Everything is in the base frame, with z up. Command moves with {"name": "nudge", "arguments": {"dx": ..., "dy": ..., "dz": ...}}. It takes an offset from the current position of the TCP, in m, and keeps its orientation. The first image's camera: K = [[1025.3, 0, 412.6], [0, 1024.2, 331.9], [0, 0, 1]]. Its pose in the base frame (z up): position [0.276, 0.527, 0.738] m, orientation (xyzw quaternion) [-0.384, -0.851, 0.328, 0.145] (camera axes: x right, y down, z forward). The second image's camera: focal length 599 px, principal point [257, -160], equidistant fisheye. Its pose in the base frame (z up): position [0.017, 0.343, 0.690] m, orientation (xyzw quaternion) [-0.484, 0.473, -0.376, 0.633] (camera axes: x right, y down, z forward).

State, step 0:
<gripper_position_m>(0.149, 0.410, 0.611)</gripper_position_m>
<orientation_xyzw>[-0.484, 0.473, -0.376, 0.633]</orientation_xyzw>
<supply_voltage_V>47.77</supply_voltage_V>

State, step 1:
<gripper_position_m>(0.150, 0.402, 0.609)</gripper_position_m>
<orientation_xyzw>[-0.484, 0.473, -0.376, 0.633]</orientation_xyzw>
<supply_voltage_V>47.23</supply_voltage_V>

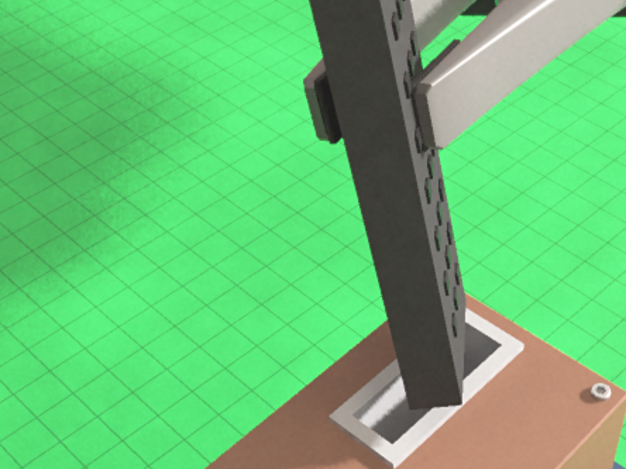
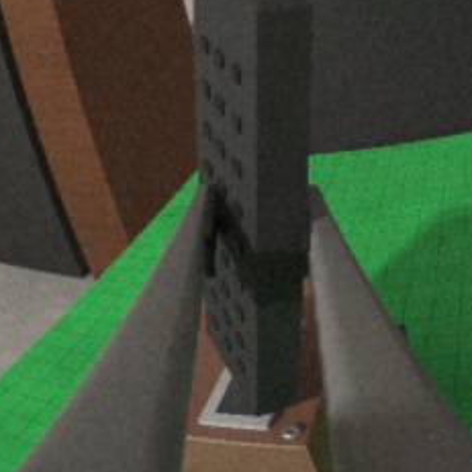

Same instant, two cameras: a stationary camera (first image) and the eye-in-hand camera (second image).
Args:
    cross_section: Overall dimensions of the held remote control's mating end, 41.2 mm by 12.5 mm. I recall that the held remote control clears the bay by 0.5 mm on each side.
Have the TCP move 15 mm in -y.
{"name": "nudge", "arguments": {"dx": 0.000, "dy": -0.015, "dz": 0.000}}
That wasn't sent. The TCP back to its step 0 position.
{"name": "nudge", "arguments": {"dx": -0.001, "dy": 0.008, "dz": 0.002}}
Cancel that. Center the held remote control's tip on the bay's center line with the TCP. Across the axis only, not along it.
{"name": "nudge", "arguments": {"dx": 0.005, "dy": 0.000, "dz": 0.000}}
